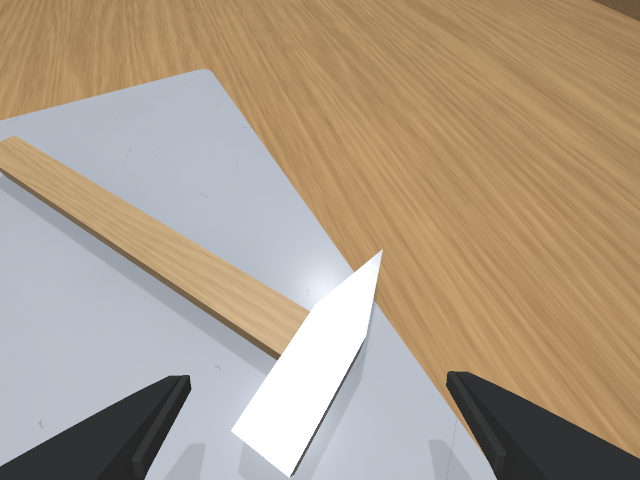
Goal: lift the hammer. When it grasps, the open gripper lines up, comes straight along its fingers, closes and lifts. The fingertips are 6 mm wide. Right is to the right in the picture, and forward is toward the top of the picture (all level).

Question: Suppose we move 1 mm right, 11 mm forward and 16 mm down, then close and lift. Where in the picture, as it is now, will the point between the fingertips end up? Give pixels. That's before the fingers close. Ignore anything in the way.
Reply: (321, 356)

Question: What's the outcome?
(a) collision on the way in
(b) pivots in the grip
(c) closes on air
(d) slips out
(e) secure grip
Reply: b

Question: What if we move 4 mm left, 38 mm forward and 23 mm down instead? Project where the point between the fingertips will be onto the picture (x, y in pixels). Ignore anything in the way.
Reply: (310, 302)

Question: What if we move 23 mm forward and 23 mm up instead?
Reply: (319, 285)

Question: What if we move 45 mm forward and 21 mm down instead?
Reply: (319, 285)

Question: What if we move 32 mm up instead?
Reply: (318, 353)

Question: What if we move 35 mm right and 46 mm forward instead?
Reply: (404, 260)
